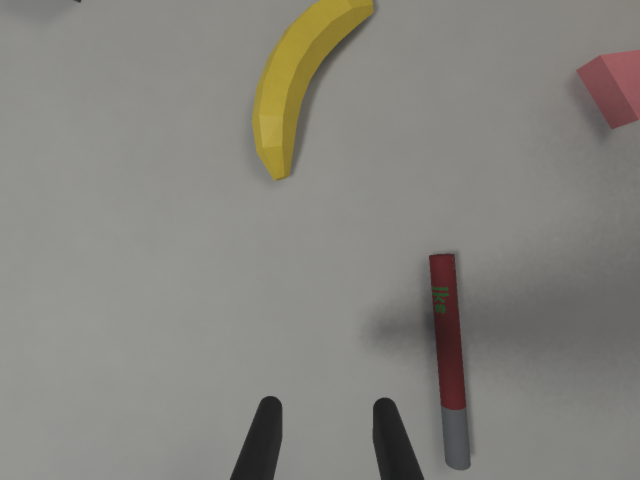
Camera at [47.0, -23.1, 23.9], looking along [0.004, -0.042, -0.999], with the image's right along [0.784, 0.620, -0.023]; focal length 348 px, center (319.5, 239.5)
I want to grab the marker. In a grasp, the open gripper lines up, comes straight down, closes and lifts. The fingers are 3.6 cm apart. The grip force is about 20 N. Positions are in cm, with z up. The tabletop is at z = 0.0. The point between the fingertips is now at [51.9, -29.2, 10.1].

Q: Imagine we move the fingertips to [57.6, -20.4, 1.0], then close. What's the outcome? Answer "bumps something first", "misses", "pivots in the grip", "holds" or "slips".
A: bumps something first

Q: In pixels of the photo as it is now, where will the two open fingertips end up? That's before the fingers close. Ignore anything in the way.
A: [452, 294] and [507, 294]

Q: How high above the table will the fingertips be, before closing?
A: 1.0 cm

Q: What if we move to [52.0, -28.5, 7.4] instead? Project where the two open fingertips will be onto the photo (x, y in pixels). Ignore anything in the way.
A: [301, 378] and [377, 379]

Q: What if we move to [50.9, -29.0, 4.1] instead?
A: [285, 347] and [348, 348]

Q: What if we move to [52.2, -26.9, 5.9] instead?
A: [326, 345] and [395, 345]

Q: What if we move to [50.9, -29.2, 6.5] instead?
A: [277, 369] and [348, 369]

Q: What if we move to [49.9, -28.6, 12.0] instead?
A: [243, 400] and [346, 402]

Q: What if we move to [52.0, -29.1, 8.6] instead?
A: [292, 400] and [373, 401]

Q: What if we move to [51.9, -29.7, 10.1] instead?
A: [276, 428] and [365, 430]
